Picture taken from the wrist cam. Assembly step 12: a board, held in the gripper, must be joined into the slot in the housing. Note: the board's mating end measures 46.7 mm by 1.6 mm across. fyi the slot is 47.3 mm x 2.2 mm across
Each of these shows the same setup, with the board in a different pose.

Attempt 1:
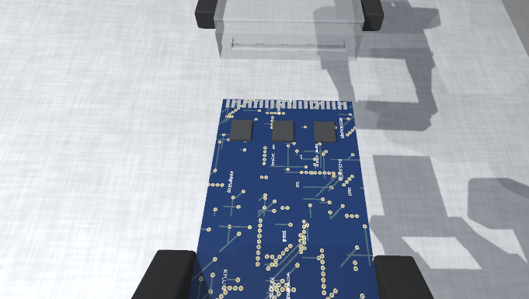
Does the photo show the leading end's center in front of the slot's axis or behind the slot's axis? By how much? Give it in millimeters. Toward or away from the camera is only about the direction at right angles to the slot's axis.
0 mm
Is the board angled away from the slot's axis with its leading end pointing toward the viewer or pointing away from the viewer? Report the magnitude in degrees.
0°
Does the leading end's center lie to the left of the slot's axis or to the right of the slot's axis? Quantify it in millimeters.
0 mm
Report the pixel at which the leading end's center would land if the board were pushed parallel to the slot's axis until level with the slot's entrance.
(288, 47)
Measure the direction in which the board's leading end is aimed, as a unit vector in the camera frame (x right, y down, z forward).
[0.02, -0.79, 0.61]

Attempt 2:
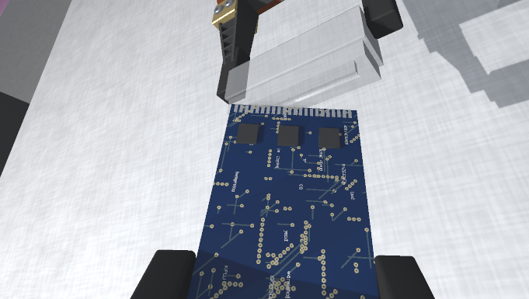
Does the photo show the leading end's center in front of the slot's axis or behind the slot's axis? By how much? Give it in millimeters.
2 mm behind
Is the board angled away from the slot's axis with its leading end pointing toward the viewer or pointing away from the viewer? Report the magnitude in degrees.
4° away
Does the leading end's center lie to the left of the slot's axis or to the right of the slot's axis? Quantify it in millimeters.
2 mm left
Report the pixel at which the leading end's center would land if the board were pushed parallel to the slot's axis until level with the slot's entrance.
(293, 101)
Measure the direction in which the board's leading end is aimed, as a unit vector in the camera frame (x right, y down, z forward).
[0.07, -0.74, 0.67]
